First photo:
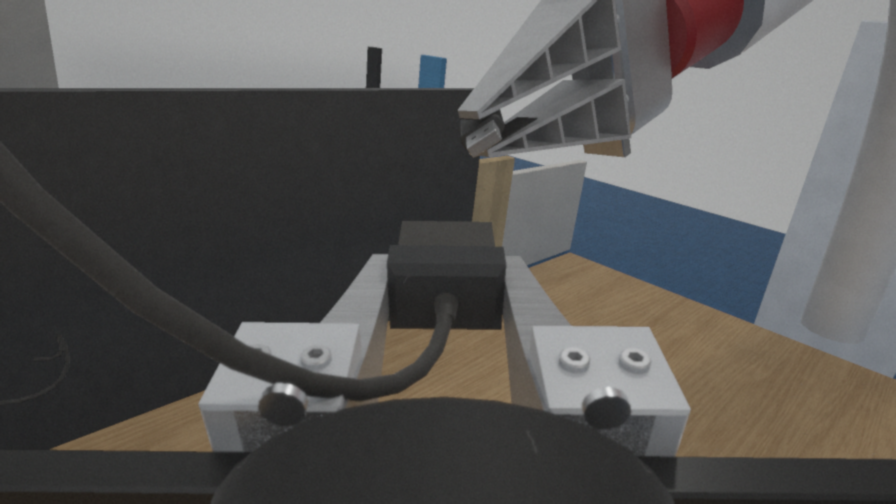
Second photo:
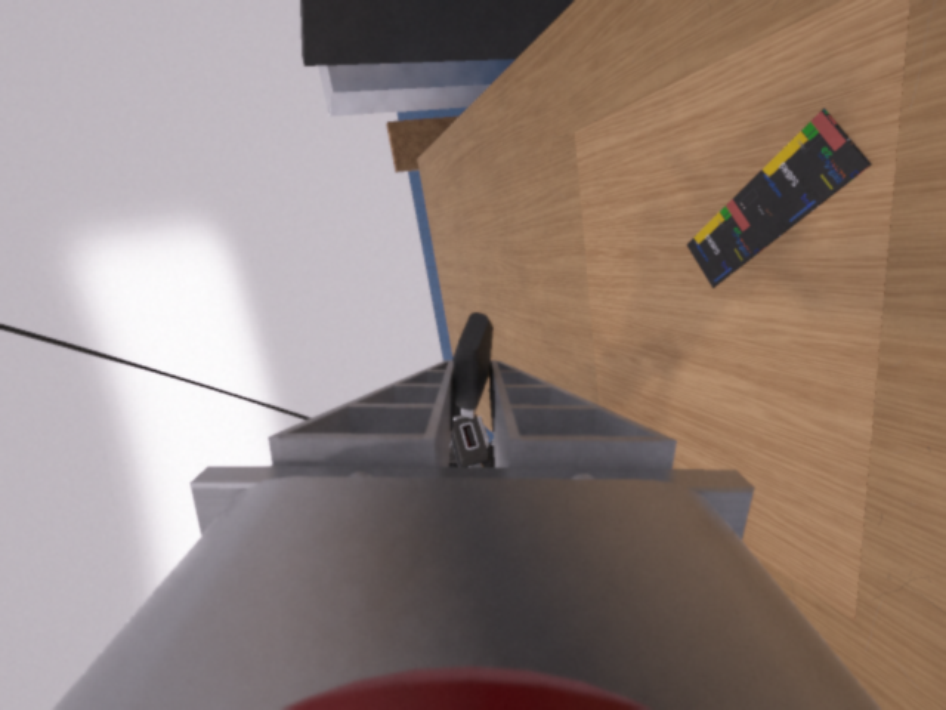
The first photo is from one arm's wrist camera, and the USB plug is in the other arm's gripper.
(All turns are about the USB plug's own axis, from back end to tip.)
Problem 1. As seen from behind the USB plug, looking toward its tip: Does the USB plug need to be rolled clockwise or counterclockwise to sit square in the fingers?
counterclockwise
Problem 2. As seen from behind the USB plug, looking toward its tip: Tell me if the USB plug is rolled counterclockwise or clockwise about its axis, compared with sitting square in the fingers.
clockwise
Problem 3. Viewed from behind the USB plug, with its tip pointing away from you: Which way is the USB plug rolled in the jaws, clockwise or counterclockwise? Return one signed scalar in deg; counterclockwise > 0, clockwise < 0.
-19
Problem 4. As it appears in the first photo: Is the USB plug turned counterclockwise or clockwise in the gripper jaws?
counterclockwise
